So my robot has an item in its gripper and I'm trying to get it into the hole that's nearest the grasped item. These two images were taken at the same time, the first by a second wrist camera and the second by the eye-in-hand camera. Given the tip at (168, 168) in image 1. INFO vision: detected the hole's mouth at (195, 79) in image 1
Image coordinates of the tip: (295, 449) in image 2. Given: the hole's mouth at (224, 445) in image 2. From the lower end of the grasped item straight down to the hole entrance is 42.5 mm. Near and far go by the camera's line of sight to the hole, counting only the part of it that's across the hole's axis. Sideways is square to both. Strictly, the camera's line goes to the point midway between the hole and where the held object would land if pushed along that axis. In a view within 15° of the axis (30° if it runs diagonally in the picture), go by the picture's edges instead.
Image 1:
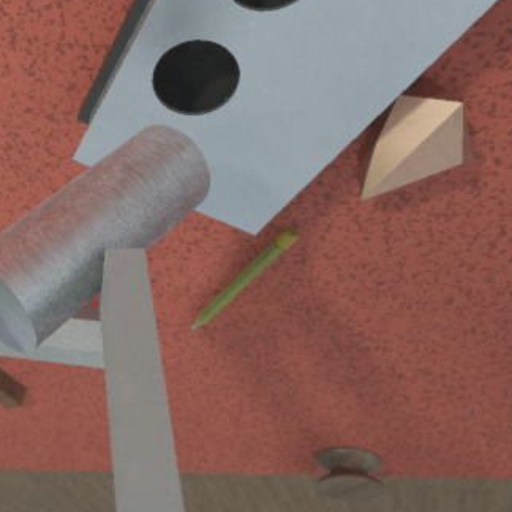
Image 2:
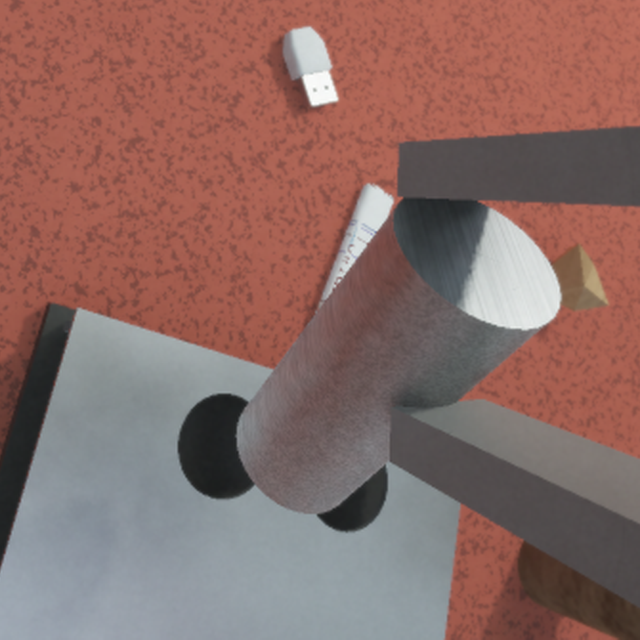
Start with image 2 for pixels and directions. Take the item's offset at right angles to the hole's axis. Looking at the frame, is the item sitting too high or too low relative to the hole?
Too high
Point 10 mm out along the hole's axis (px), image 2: (241, 450)

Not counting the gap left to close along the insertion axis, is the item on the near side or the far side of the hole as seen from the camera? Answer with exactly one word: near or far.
near

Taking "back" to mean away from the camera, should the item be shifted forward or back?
back
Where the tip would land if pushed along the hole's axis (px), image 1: (178, 85)
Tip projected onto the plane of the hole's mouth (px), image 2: (214, 428)
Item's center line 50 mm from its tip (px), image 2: (411, 323)
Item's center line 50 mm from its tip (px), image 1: (51, 262)

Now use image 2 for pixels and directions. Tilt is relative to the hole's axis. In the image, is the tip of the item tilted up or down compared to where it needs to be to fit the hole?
down

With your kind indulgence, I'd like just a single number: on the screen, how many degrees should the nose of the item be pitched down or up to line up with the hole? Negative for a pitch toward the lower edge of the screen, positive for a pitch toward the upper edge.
+30.1°
